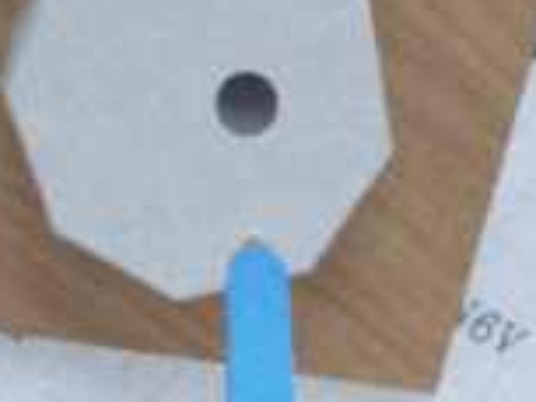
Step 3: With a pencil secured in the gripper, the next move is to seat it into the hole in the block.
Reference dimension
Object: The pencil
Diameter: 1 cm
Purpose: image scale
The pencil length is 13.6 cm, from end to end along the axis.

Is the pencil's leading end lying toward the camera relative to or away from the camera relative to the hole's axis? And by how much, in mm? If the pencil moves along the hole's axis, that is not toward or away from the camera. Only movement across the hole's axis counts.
Toward, 0.8 mm
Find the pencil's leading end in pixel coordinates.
(253, 234)
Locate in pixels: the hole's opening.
(246, 104)
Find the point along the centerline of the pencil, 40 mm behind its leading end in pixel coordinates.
(258, 367)
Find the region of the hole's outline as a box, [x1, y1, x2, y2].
[215, 71, 278, 137]
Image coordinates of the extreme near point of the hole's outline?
(245, 71)
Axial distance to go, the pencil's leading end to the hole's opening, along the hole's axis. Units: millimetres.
51.9 mm
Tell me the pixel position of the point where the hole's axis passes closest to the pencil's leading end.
(252, 239)
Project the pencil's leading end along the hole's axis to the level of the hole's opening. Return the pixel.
(248, 100)
